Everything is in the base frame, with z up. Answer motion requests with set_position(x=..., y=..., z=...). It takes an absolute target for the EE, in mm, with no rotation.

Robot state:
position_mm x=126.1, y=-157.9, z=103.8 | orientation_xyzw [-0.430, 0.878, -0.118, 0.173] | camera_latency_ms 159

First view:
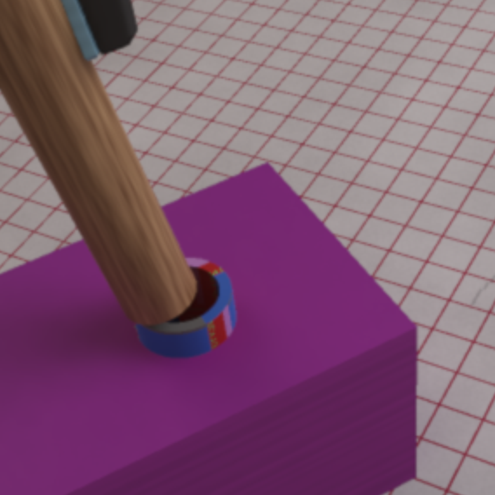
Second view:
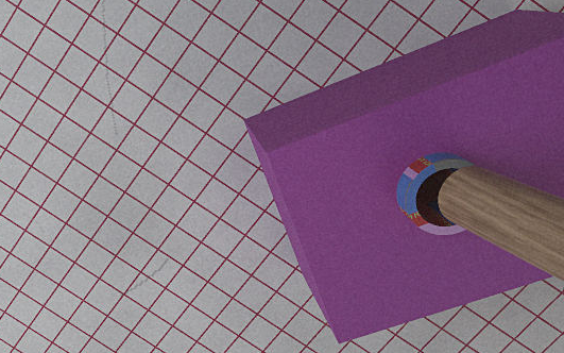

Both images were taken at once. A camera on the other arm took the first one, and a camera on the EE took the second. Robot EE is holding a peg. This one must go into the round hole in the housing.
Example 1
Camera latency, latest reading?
159 ms

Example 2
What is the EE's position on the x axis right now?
126.1

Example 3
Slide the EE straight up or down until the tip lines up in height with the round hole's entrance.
set_position(x=126.1, y=-157.9, z=102.4)
